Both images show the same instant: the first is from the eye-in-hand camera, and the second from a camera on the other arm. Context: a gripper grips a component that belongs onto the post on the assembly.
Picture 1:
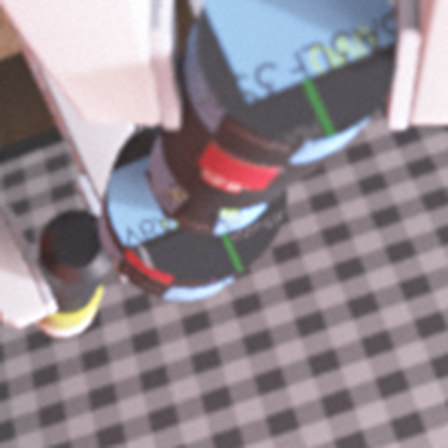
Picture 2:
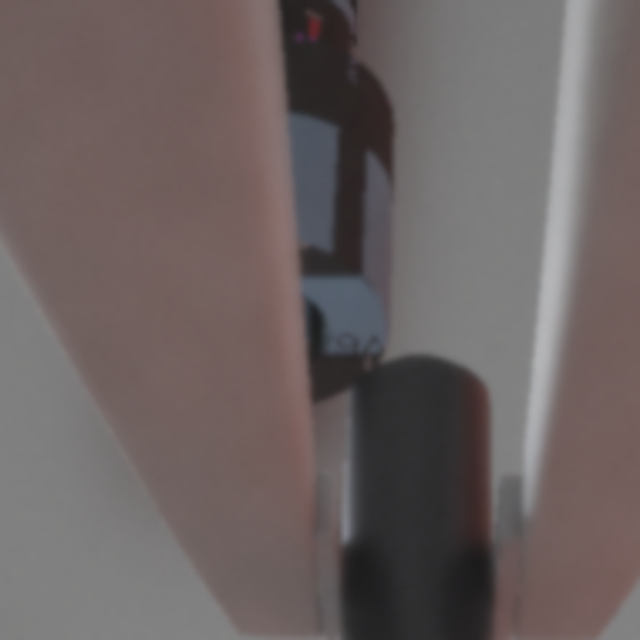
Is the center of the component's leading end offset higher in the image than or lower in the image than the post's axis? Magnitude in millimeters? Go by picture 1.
2.4 mm higher
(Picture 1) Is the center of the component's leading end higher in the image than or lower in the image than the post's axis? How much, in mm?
2.4 mm higher
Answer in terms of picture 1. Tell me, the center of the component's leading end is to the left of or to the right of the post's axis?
Right
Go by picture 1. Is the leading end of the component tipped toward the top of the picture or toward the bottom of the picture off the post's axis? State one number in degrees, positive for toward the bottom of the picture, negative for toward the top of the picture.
0
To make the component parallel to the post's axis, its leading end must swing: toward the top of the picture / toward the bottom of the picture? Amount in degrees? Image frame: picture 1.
0°
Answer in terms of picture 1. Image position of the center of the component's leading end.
[178, 220]
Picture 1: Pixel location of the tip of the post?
[77, 245]
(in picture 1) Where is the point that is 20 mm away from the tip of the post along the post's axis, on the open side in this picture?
[82, 225]
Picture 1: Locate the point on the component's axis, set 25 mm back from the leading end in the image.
[198, 191]
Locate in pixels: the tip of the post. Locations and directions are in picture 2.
[419, 381]
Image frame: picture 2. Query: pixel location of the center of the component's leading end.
[257, 330]
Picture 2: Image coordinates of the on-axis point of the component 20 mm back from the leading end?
[271, 158]
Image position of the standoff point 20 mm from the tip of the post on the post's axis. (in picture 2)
[421, 196]
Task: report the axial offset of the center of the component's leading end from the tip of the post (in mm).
8.0
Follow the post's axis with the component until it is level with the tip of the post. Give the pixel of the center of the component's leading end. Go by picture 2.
[250, 407]
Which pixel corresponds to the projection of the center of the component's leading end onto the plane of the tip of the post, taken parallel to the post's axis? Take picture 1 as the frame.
[173, 228]
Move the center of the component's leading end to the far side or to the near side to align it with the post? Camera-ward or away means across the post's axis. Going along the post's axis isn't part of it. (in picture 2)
Near side
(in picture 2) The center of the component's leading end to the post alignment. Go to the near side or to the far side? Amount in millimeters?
3.9 mm to the near side
